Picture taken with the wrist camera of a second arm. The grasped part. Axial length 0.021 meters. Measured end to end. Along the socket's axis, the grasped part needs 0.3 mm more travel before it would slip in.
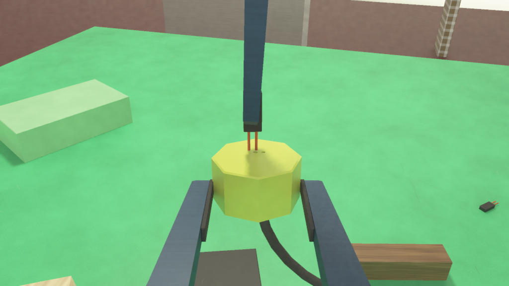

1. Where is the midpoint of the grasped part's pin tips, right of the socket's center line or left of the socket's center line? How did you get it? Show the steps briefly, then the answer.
Leading end at (252, 149), socket at (259, 152)
Gap along the axis ≈ 0.3 mm
Pushed straight in, it lands at (252, 150)
Its miss has a component of 6.7 px left
Scale that way ≈ 2.92 px/mm
Offset = 6.7 / 2.92 = 2.3 mm
Answer: left
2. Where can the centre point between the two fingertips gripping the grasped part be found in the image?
(251, 115)
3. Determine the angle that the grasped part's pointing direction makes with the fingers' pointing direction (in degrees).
3°
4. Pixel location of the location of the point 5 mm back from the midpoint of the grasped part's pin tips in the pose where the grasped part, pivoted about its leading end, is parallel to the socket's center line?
(252, 136)
